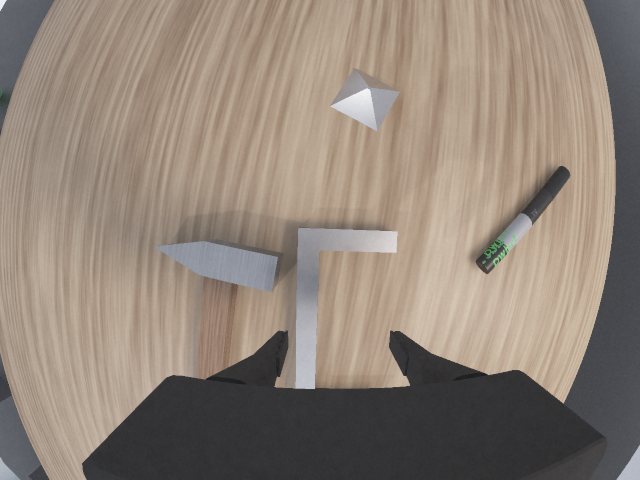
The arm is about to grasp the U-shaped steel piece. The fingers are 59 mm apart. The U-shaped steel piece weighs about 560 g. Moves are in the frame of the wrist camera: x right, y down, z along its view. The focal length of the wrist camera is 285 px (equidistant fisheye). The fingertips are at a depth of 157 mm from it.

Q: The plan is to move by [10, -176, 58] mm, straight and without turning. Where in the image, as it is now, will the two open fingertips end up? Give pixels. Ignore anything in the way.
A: [309, 96] and [380, 98]

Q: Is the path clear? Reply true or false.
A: false
